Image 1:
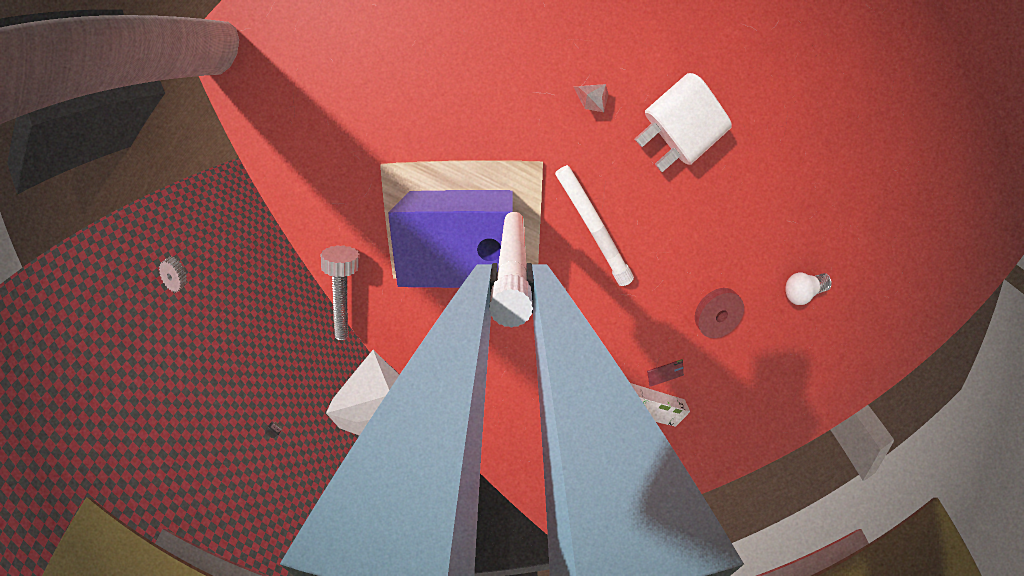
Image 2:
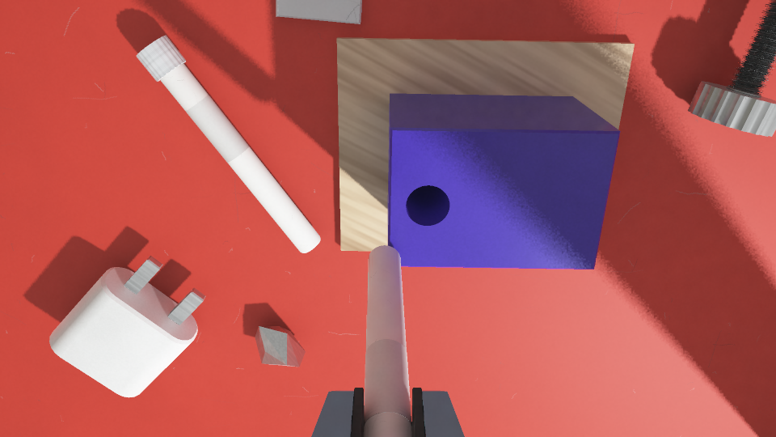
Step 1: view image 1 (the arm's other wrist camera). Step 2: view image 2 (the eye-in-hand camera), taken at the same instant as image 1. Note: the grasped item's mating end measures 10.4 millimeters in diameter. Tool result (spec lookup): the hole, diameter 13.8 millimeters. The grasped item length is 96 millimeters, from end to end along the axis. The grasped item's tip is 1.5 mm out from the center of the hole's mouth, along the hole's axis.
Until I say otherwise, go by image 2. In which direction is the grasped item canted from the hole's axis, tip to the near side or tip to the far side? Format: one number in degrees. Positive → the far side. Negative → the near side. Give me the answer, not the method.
-3.0
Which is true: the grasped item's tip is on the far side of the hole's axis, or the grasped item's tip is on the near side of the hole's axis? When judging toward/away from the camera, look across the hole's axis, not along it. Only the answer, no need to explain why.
far side
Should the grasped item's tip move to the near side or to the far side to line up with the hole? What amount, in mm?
near side, 17 mm
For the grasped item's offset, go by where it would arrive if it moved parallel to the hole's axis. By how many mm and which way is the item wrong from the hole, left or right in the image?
15 mm left
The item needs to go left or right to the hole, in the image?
Right
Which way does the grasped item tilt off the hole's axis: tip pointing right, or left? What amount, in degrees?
left, 0.7°
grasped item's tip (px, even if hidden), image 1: [514, 220]
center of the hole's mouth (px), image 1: [489, 249]
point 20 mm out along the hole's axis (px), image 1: [487, 265]
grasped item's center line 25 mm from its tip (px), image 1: [513, 235]
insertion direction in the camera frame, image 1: [0.00, -0.48, 0.87]
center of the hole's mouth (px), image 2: [427, 206]
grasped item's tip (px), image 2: [384, 257]
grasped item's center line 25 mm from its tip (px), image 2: [385, 303]
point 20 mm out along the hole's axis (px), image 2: [432, 233]
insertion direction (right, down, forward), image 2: [0.00, -0.41, 0.91]
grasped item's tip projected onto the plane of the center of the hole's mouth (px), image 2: [384, 255]
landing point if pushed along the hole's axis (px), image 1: [514, 219]
